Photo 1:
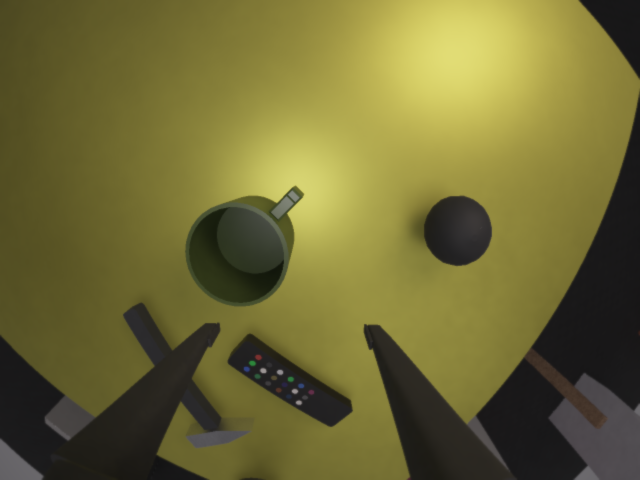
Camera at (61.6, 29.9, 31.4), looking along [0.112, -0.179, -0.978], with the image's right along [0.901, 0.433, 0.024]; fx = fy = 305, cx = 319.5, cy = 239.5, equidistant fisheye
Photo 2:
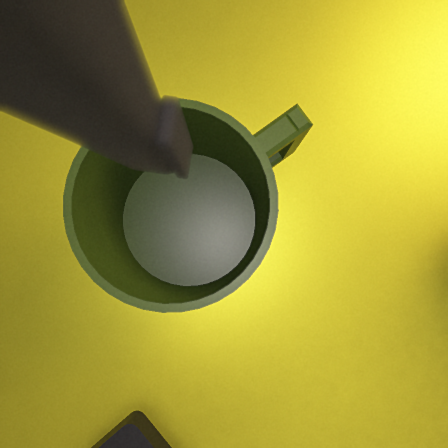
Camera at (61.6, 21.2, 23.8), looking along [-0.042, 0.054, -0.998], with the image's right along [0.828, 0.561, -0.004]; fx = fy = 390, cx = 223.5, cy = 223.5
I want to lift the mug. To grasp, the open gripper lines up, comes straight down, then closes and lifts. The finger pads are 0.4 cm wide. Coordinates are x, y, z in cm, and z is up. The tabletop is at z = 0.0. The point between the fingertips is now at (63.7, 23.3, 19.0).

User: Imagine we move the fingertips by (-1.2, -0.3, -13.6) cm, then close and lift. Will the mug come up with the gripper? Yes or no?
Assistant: Yes

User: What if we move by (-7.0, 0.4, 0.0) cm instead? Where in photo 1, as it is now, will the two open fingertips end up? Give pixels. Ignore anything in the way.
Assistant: (103, 254) and (225, 257)

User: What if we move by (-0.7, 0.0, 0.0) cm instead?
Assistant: (207, 320) and (350, 322)

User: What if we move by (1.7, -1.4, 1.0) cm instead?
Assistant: (239, 373) and (383, 372)

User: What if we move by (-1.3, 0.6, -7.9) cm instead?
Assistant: (238, 259) and (333, 259)
